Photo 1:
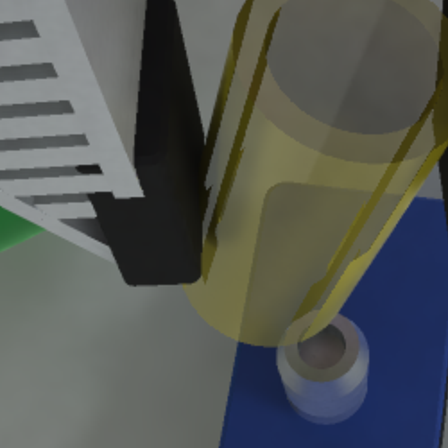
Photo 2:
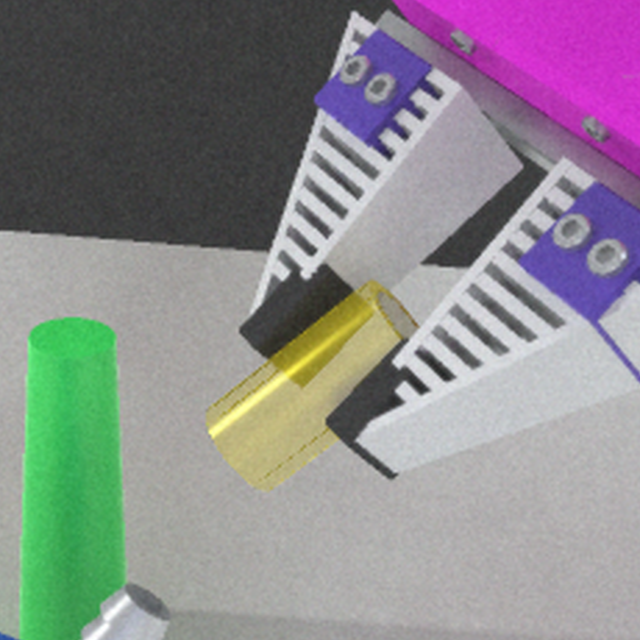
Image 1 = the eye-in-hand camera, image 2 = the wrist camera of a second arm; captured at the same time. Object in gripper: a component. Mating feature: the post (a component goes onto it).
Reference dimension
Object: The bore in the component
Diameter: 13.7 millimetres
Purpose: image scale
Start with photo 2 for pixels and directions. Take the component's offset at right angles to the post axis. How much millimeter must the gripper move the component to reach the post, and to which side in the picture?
3.4 mm to the right

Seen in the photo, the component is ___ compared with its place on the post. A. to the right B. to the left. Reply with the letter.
B

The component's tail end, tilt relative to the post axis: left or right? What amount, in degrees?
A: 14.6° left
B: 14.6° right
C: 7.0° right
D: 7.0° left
B

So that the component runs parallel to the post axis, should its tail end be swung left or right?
Left

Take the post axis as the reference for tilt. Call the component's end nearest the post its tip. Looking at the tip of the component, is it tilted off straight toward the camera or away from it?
Away

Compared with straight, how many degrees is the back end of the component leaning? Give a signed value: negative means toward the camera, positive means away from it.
-7.2°

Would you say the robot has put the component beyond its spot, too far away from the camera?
Yes

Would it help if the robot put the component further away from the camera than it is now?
No

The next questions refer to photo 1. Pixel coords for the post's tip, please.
(321, 345)

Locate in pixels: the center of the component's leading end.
(264, 266)

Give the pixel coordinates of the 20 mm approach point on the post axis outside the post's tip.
(316, 302)

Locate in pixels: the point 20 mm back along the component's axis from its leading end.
(305, 172)

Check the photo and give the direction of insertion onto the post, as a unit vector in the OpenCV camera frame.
[0.08, 0.44, 0.90]

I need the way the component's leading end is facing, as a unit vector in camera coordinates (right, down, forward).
[-0.19, 0.51, 0.84]

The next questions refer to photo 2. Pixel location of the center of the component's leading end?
(239, 449)

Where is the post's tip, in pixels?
(148, 601)

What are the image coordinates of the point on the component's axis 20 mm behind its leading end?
(325, 383)

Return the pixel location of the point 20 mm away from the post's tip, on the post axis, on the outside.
(211, 517)

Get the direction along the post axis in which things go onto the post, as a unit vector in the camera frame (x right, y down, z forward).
[-0.57, 0.77, 0.28]

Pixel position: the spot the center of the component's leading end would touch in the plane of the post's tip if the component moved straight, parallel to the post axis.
(137, 585)

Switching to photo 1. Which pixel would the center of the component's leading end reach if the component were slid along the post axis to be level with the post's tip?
(284, 344)

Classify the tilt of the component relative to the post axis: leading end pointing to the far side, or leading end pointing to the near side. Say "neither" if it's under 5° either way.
neither

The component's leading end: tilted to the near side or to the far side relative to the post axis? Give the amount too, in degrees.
Near side, 2.6°

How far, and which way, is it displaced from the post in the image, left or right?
5.0 mm left

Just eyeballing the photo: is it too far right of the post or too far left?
It's too far left.
